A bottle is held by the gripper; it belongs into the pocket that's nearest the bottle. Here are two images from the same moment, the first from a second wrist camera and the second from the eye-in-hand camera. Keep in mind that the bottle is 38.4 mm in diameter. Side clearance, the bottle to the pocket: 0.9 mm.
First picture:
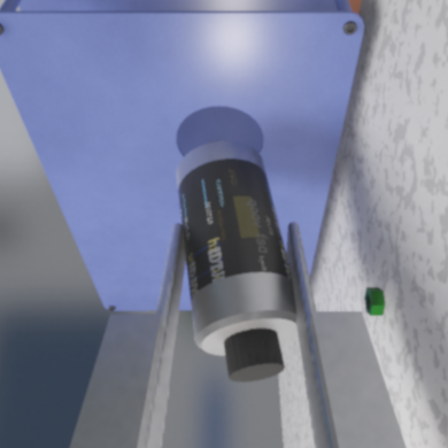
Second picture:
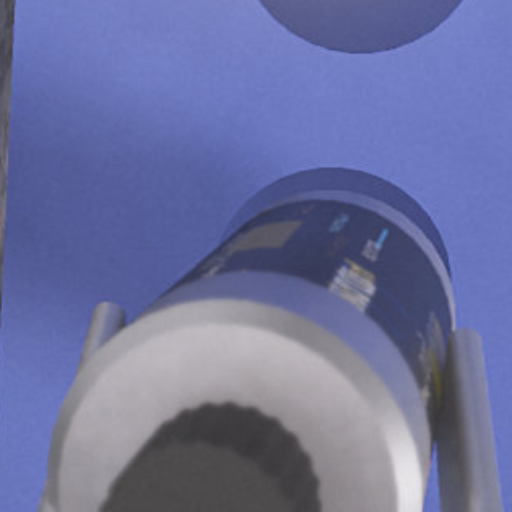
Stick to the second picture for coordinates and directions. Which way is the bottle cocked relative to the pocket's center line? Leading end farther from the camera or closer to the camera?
farther

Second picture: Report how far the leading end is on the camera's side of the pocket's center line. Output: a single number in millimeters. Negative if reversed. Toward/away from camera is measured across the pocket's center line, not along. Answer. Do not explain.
+1.1

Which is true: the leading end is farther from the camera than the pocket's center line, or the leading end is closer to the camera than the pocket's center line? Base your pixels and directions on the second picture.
closer

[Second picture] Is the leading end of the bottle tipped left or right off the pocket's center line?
right
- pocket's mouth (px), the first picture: [220, 141]
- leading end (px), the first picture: [219, 167]
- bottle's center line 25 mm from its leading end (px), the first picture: [228, 214]
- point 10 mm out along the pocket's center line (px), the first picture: [219, 156]
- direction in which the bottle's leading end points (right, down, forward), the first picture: [-0.16, -0.81, 0.56]
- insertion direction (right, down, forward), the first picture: [-0.02, -0.76, 0.65]
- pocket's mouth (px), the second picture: [331, 283]
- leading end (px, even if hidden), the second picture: [332, 309]
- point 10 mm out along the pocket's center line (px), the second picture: [331, 304]
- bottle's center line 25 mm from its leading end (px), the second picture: [308, 352]
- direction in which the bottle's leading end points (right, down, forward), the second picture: [0.14, -0.04, 0.99]
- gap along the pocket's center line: 15.9 mm
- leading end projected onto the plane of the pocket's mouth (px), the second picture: [332, 277]
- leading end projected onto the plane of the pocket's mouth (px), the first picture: [220, 143]
